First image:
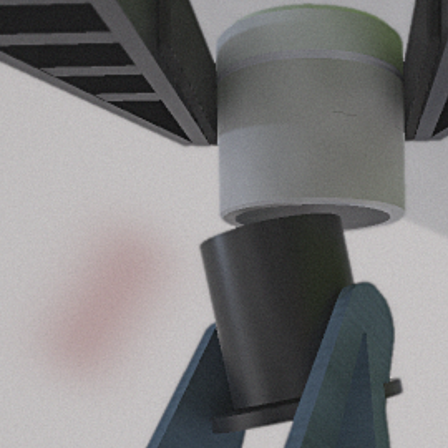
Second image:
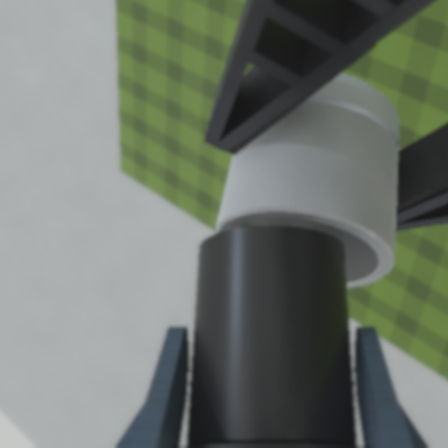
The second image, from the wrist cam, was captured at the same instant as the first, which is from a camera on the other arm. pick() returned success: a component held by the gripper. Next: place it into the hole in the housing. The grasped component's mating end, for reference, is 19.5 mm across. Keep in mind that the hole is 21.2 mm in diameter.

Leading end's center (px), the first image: [270, 233]
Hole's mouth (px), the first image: [312, 219]
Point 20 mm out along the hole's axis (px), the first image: [315, 365]
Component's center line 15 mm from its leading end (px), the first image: [293, 341]
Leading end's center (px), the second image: [271, 250]
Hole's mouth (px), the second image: [302, 253]
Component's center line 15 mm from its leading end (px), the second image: [271, 374]
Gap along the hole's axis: 2 mm
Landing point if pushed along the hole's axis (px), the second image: [274, 235]
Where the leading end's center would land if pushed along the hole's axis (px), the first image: [270, 218]
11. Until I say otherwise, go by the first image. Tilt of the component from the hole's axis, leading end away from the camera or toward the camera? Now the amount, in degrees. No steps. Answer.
1 degree away
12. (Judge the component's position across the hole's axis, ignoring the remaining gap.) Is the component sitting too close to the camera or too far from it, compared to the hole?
Too close
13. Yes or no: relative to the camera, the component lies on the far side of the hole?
No
